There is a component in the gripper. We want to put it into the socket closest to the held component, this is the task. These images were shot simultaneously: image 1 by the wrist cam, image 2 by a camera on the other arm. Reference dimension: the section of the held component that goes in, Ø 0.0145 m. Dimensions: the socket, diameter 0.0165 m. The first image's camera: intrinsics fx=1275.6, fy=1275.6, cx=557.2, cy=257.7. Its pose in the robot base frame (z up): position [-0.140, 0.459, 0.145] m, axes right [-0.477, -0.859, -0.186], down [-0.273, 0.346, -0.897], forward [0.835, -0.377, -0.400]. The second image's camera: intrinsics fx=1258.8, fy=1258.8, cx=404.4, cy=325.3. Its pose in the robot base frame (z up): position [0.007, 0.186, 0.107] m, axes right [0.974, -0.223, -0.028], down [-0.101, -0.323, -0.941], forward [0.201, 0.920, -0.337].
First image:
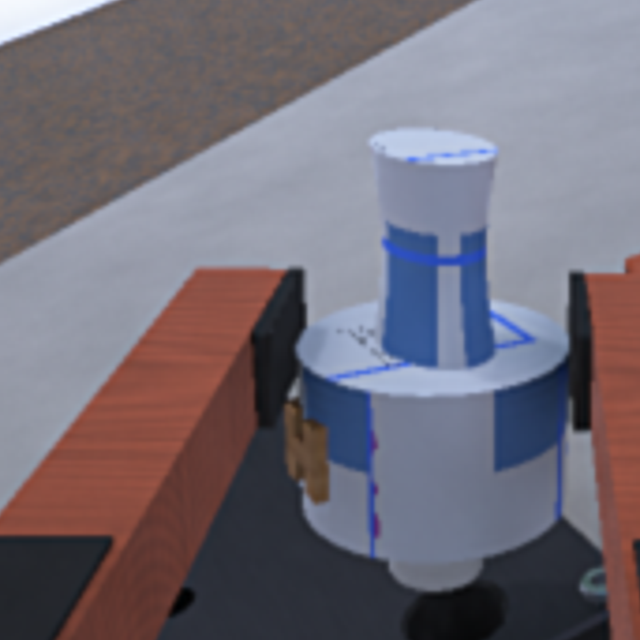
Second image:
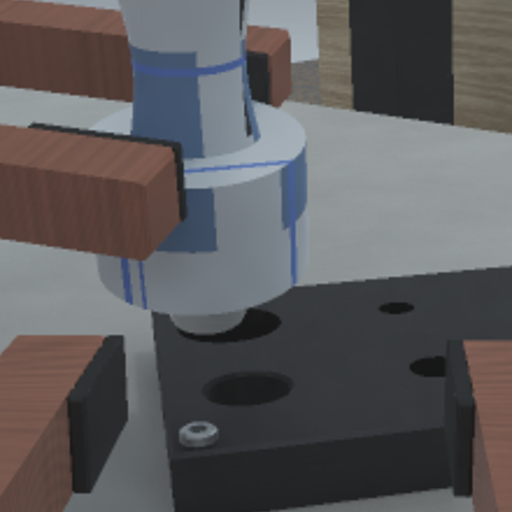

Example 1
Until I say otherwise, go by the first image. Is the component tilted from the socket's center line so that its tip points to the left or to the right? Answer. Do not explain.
left

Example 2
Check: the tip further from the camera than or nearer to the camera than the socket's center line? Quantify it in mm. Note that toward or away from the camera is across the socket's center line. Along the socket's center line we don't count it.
7 mm nearer

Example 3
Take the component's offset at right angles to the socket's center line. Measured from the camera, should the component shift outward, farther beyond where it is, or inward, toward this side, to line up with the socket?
Outward

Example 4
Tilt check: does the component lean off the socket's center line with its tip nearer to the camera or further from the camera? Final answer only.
nearer
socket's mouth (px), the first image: [455, 614]
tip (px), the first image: [436, 566]
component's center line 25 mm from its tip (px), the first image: [435, 416]
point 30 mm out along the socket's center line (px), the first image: [412, 460]
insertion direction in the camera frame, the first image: [0.19, 0.90, 0.40]
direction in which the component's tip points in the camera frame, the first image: [-0.02, 0.95, 0.30]
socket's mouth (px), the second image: [248, 387]
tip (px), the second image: [208, 314]
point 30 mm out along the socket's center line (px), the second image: [236, 240]
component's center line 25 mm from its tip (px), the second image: [199, 198]
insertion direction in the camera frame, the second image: [0.03, 0.94, 0.34]
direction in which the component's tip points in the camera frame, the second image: [-0.02, 0.84, 0.54]
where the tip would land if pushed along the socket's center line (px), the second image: [214, 386]
